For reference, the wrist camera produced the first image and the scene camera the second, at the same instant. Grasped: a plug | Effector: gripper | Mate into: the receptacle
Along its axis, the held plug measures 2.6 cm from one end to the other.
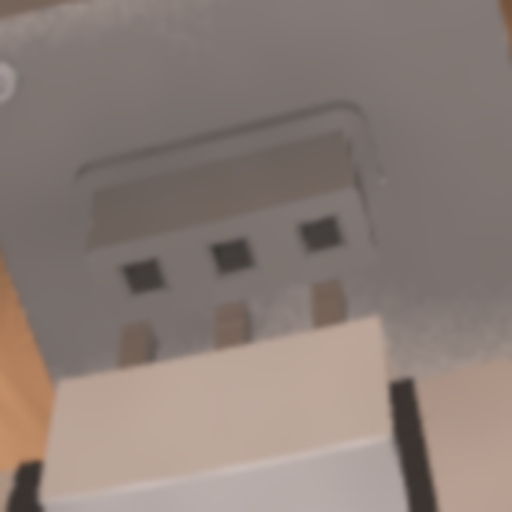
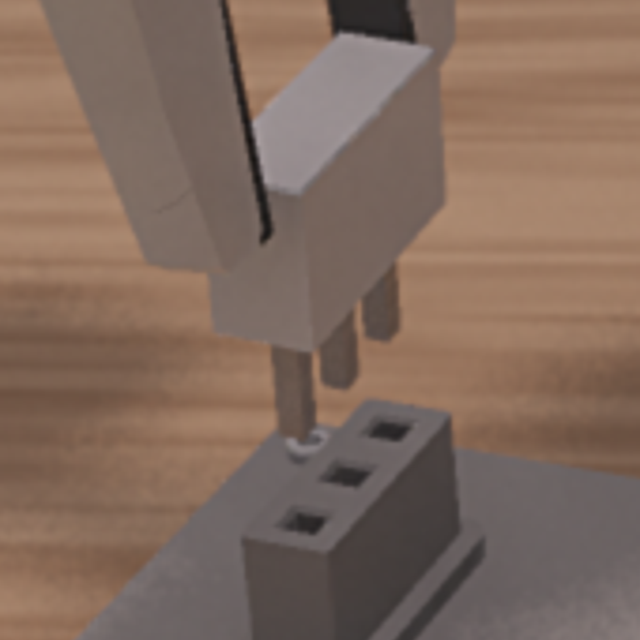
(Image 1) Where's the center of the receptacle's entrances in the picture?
x=232, y=259
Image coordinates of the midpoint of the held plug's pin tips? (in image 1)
x=234, y=314
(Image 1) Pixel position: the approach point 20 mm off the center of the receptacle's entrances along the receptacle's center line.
x=237, y=385
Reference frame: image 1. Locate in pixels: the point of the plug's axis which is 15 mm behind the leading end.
x=232, y=424
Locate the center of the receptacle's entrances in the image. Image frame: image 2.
x=347, y=472
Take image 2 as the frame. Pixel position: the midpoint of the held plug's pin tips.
x=340, y=381
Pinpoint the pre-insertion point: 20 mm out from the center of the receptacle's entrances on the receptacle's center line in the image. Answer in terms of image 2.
x=327, y=263
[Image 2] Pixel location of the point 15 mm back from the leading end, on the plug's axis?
x=329, y=226
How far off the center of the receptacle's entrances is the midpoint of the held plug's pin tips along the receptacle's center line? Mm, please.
9 mm
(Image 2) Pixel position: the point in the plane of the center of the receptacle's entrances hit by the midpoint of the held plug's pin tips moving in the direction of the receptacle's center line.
x=349, y=473
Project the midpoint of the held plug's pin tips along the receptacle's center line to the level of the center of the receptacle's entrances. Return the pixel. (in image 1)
x=232, y=262
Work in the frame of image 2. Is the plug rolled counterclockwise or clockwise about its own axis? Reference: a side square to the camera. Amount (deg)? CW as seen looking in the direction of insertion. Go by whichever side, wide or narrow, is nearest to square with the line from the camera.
28° clockwise
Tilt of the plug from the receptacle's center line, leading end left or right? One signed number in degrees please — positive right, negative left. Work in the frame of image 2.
-1
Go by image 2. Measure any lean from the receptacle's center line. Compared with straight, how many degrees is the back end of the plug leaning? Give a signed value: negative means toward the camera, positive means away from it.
-3°
